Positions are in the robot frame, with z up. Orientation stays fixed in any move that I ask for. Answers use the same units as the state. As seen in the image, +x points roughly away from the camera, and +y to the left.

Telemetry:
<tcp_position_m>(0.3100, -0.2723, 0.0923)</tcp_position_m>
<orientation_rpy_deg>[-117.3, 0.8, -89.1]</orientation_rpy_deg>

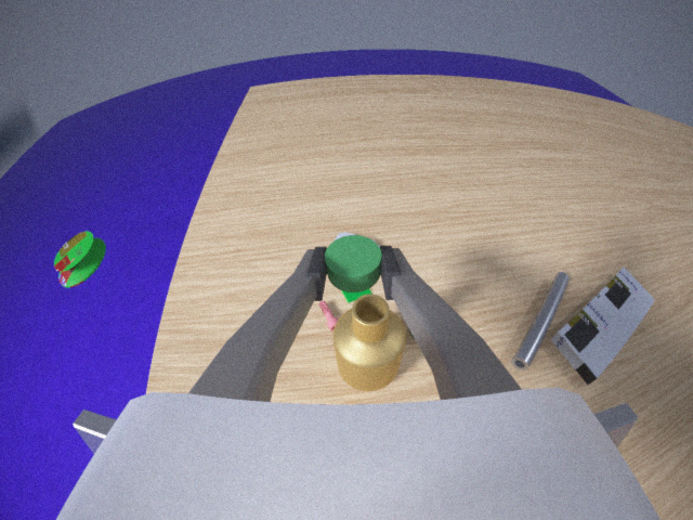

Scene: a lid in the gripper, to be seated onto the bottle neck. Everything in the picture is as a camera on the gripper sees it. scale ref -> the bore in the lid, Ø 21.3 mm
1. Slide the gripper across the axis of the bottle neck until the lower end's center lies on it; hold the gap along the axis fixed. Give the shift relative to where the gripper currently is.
(-0.0076, -0.0082, 0.0000)
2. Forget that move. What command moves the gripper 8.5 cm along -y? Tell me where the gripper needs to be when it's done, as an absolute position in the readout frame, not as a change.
(0.3100, -0.3573, 0.0923)
